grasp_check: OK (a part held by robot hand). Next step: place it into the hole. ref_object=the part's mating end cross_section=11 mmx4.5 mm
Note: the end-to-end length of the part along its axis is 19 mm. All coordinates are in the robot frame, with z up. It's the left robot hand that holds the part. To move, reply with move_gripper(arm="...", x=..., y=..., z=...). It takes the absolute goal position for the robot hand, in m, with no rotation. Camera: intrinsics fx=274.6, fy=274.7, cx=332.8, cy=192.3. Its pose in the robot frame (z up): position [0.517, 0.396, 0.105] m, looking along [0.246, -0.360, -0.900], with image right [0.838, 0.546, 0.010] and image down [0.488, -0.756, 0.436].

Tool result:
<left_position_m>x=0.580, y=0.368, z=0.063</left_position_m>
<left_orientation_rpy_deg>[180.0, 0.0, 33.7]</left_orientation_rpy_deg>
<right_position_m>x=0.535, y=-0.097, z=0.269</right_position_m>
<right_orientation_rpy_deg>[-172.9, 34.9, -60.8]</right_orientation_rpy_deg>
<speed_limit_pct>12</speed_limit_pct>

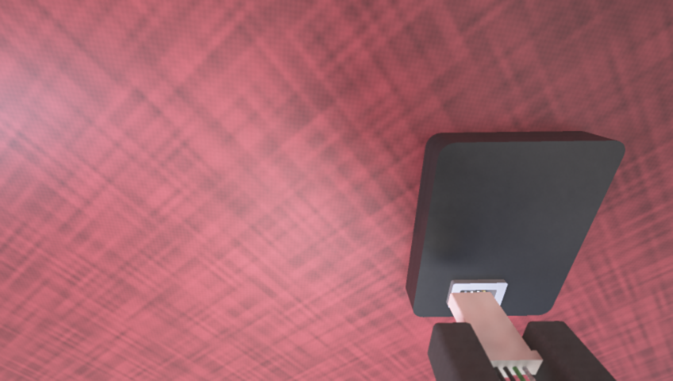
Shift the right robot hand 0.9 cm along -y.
move_gripper(arm="right", x=0.535, y=-0.106, z=0.269)
